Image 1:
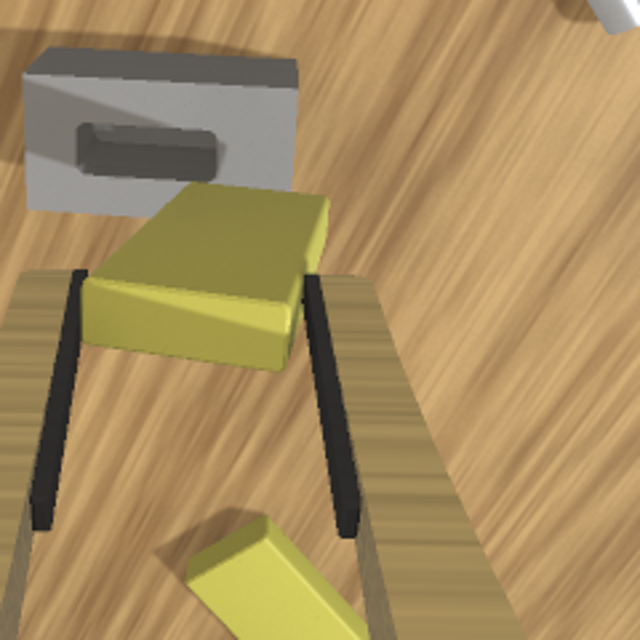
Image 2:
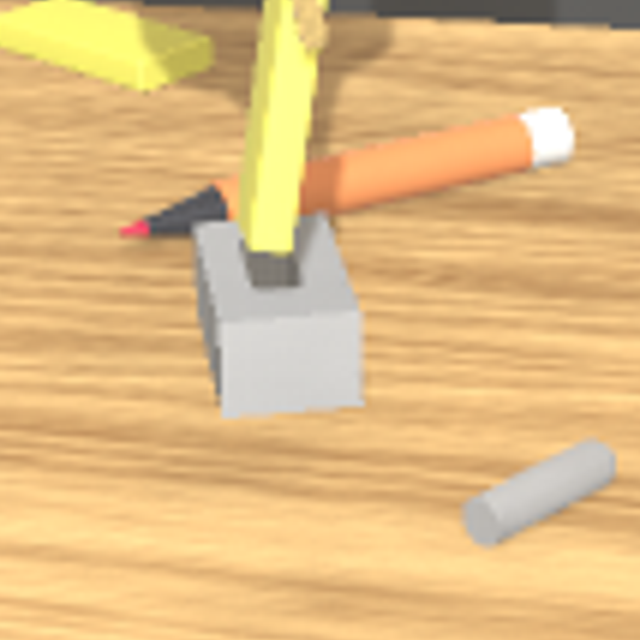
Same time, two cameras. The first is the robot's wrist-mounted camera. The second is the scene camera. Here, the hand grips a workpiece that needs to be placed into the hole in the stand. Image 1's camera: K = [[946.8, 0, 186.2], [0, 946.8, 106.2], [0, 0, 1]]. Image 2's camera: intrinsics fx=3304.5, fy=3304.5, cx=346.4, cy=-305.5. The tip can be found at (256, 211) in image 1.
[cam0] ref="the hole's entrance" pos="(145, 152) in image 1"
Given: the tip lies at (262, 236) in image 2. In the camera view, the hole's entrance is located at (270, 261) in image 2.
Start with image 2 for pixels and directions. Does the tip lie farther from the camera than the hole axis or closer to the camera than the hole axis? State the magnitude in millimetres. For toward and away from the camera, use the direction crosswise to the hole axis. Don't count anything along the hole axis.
21 mm closer

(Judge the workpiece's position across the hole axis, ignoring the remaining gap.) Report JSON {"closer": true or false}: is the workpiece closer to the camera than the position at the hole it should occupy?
{"closer": true}

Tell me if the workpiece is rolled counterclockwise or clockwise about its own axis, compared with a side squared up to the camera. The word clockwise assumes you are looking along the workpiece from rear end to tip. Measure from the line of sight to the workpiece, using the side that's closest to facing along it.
Counterclockwise

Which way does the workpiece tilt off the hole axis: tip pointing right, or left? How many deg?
10° left

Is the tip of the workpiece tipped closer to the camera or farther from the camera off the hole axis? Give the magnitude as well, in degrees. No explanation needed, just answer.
8° closer

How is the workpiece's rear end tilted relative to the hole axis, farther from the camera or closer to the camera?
Farther

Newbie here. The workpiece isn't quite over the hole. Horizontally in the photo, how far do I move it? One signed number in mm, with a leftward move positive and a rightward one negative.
-1 mm

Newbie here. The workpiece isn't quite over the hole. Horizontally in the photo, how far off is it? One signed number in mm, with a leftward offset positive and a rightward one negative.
+1 mm
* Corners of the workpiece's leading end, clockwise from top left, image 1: (190, 183), (327, 197), (323, 240), (188, 224)
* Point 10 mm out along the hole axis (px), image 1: (137, 173)
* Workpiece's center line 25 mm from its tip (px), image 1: (229, 251)
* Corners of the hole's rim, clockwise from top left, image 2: (237, 238), (288, 234), (305, 286), (252, 290)
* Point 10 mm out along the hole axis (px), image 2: (268, 214)
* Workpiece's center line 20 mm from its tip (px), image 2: (276, 133)
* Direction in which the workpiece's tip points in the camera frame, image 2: [-0.14, 0.99, 0.08]
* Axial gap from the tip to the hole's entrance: 14 mm
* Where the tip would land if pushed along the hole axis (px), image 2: (264, 306)
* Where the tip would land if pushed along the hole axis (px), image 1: (259, 178)
